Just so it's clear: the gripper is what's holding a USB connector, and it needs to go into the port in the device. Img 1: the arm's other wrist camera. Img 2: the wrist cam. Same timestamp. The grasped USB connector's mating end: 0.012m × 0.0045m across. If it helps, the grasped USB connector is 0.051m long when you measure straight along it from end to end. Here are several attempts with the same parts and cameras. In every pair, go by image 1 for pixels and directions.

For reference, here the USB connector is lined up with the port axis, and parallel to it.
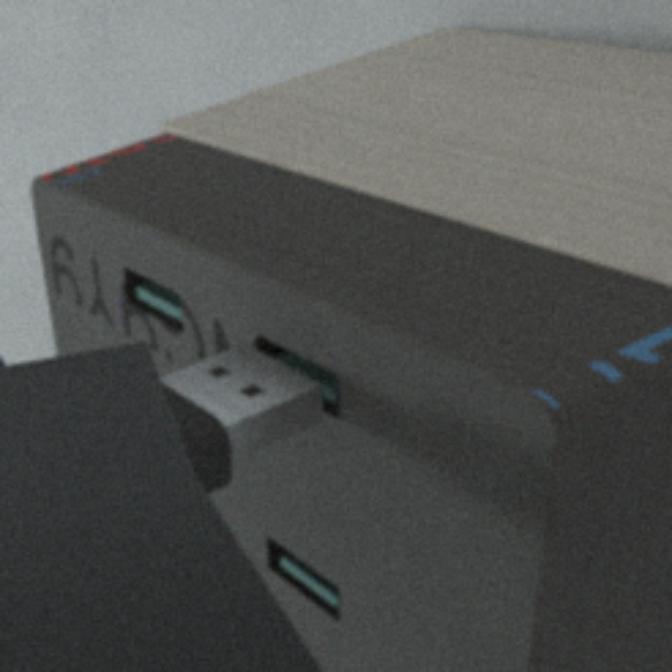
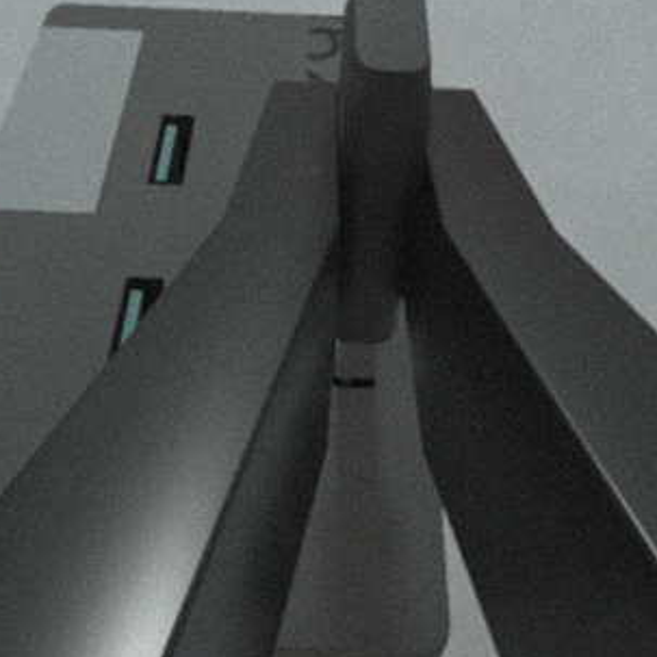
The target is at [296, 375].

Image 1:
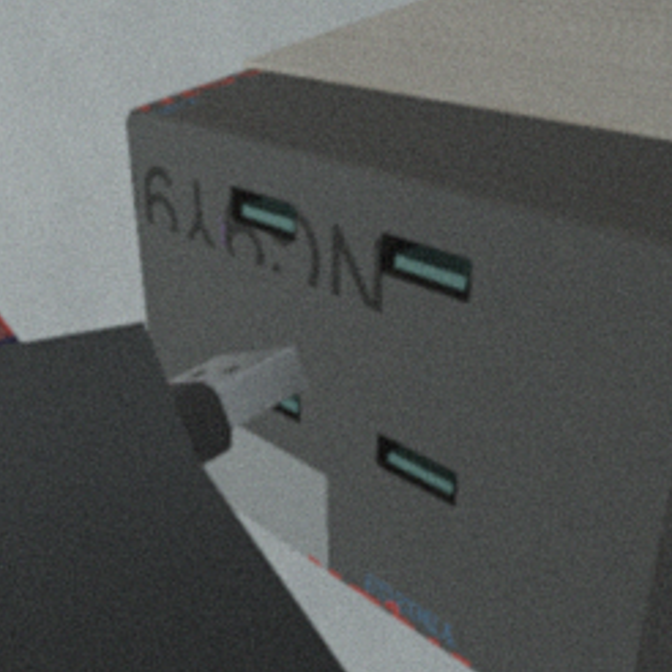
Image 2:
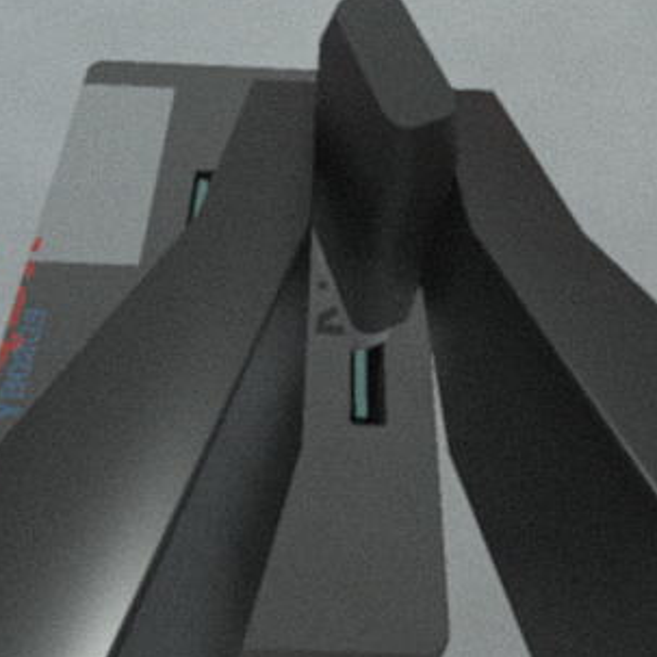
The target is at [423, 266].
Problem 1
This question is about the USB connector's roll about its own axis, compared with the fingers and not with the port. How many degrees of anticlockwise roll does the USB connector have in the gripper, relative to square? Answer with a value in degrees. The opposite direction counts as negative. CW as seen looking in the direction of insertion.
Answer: +23.1
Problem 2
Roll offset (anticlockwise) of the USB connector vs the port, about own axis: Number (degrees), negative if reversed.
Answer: +23.1
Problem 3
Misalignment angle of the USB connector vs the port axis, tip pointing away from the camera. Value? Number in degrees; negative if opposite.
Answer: +5.6
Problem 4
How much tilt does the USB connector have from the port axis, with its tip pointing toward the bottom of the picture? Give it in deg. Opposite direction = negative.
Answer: -3.4
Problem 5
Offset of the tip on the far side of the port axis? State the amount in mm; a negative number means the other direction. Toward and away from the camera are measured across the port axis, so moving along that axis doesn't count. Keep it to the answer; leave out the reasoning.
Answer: +2
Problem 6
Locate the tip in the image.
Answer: [262, 370]
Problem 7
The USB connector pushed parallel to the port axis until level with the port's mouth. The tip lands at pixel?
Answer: [425, 297]

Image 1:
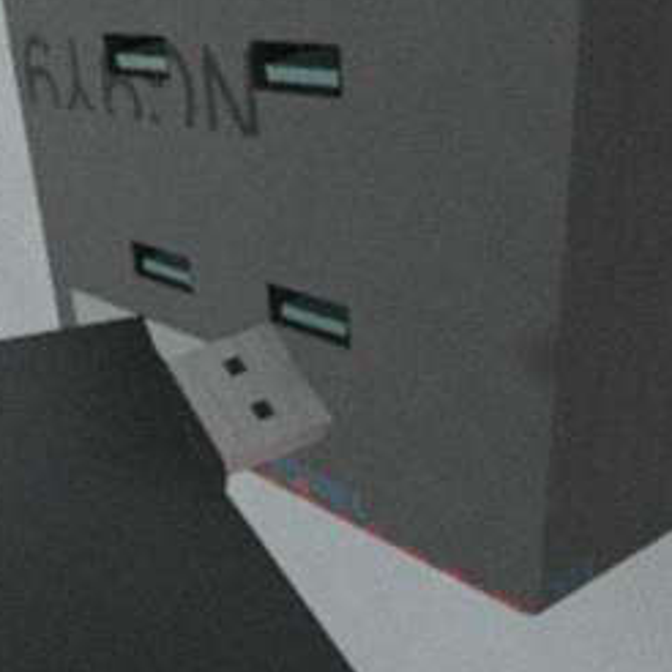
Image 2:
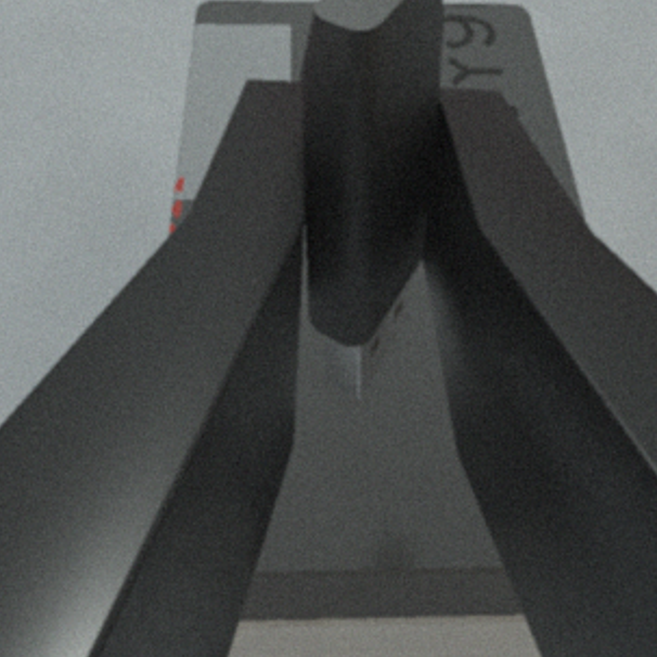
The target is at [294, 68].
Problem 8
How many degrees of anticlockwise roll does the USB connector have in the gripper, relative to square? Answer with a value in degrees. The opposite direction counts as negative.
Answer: -31.4
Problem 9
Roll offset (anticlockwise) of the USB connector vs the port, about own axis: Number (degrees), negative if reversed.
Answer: -34.0
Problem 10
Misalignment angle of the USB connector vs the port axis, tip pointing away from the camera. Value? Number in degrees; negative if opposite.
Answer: -11.0
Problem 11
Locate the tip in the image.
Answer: [296, 379]
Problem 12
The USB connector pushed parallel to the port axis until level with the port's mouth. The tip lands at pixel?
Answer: [388, 335]

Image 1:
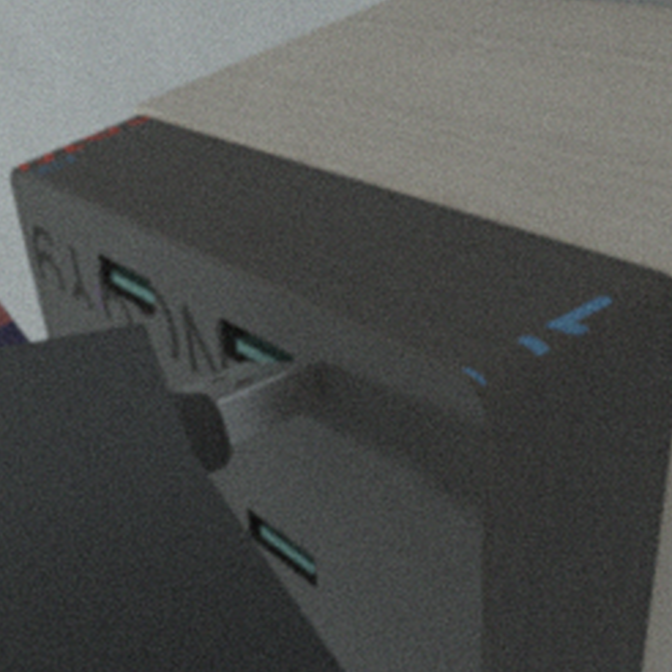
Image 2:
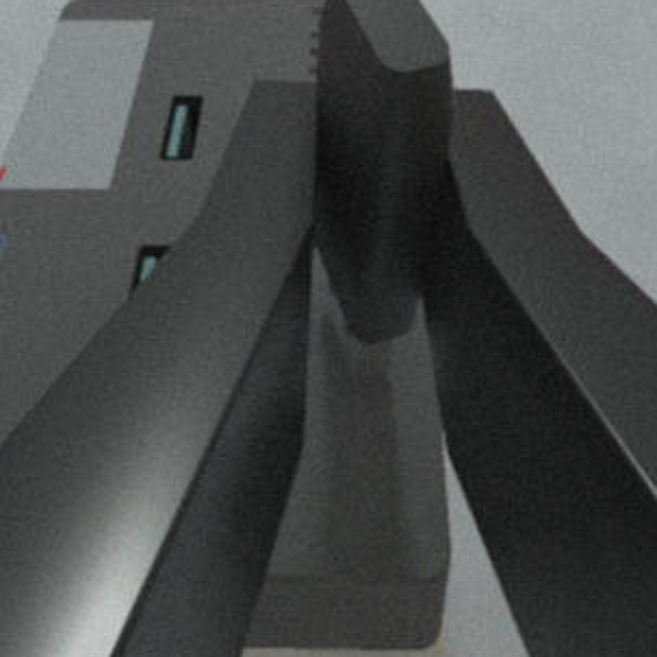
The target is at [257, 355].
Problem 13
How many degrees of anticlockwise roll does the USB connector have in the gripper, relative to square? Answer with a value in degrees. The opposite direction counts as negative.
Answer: +21.6
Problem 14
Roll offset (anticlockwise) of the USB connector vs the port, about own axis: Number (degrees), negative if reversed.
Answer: +21.6
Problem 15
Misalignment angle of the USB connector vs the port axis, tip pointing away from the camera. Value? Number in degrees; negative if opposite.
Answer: +3.0
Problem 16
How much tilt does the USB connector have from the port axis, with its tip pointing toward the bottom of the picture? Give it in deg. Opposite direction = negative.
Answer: +3.0
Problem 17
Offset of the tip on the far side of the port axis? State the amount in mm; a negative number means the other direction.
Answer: -4
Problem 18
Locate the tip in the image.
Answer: [283, 382]
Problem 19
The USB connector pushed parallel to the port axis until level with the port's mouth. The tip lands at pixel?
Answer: [291, 378]

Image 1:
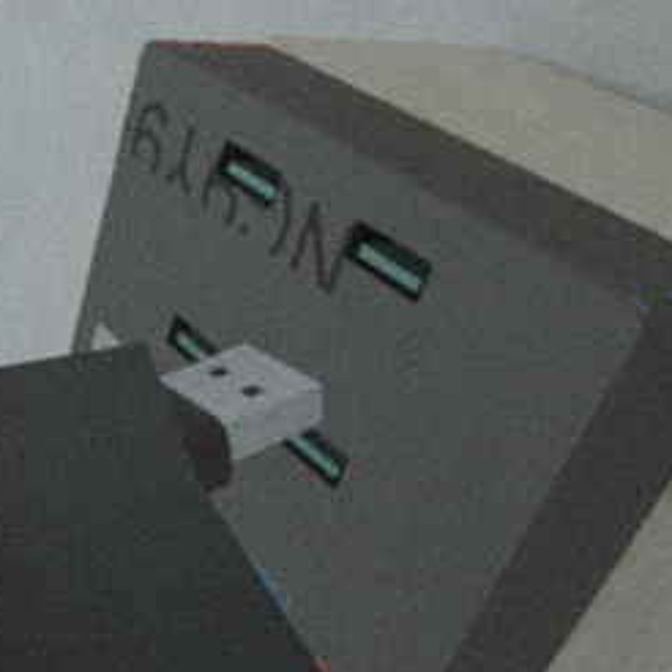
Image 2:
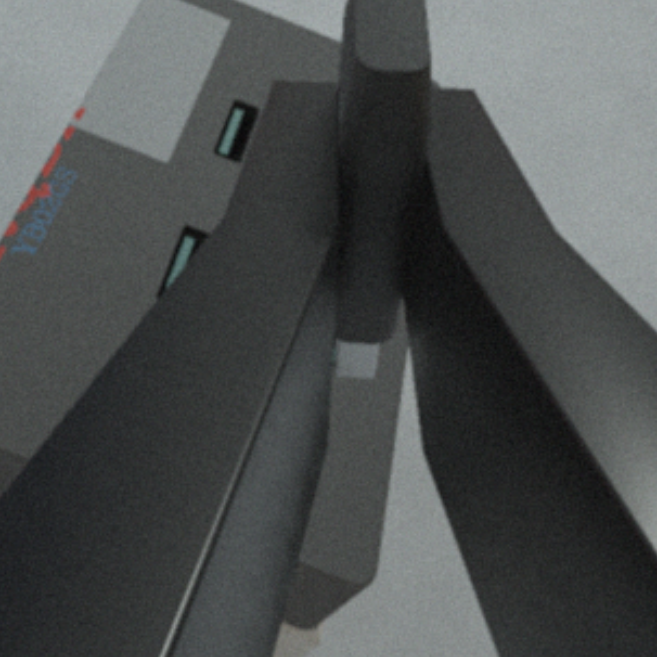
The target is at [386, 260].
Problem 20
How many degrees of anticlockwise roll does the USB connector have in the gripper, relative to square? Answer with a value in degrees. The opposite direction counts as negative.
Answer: 0.0
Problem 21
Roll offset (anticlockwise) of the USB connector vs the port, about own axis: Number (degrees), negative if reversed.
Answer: +10.7
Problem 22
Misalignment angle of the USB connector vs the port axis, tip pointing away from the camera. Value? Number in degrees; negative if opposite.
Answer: -8.0
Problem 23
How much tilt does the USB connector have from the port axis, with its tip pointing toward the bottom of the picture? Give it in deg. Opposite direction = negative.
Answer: -14.4
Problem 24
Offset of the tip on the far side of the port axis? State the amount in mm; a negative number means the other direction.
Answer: -8
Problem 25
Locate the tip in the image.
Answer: [283, 381]
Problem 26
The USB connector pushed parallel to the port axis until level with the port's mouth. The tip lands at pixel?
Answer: [450, 359]
